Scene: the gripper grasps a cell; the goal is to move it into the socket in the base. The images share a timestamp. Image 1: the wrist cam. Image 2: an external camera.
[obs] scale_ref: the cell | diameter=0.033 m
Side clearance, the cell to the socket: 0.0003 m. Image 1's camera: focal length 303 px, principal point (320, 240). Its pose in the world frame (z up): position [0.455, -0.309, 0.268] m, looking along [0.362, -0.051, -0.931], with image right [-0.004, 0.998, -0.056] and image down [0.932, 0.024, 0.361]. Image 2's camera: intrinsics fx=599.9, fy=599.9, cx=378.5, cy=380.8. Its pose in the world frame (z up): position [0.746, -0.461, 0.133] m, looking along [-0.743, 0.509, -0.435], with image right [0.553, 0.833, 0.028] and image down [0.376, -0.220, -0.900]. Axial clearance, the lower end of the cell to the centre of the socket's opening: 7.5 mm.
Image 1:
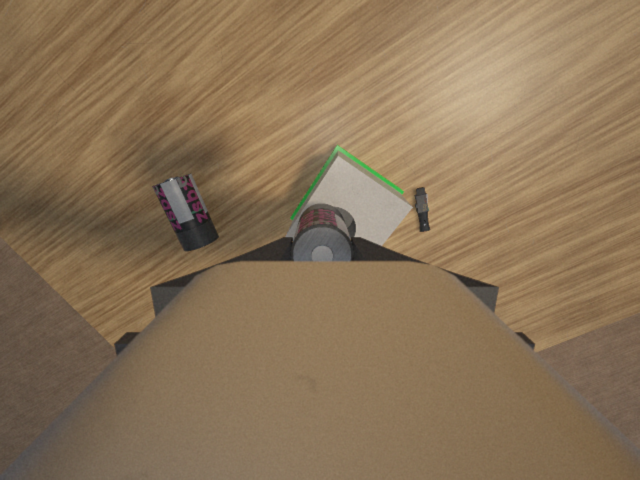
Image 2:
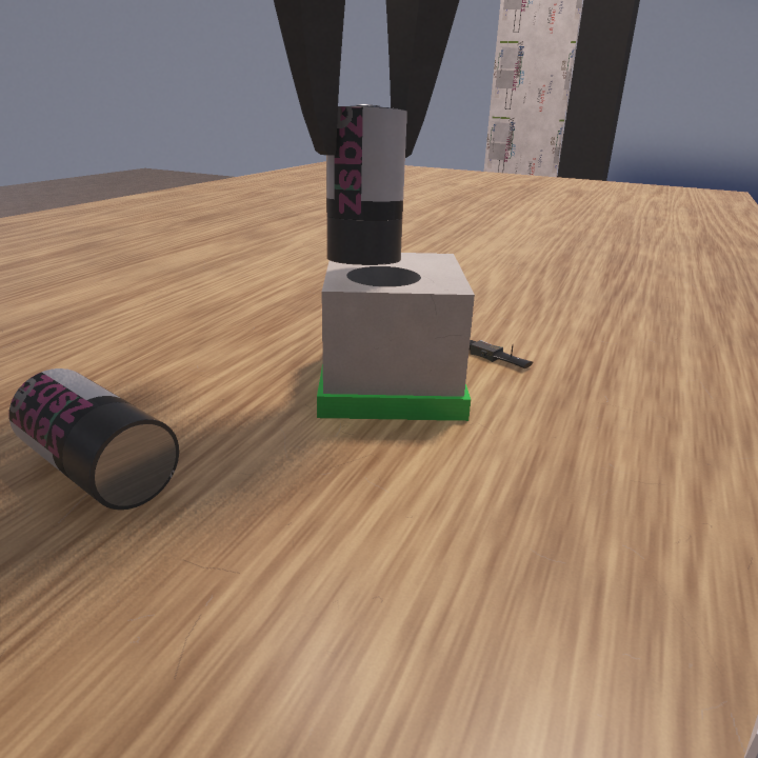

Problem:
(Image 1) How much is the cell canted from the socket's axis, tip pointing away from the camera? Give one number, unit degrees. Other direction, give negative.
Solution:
5
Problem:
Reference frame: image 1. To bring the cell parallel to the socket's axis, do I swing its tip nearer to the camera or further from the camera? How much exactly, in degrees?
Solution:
Nearer, 5 degrees
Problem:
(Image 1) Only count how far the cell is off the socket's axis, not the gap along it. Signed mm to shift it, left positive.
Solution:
-8.5 mm
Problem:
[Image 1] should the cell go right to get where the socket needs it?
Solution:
yes
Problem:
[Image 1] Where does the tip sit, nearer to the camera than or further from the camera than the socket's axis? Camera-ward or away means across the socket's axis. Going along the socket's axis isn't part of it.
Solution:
Nearer
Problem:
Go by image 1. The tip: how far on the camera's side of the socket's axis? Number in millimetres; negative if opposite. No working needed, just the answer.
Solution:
3.5
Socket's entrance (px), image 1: (333, 228)
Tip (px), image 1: (321, 226)
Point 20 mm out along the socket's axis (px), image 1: (332, 238)
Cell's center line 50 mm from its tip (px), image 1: (322, 248)
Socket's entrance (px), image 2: (383, 275)
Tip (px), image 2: (363, 259)
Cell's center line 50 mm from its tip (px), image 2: (366, 138)
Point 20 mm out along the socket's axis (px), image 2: (385, 231)
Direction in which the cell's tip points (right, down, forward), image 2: [-0.03, 0.94, 0.34]
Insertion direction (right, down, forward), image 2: [-0.03, 0.90, 0.43]
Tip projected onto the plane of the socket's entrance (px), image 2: (363, 276)
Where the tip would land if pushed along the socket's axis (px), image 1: (322, 223)
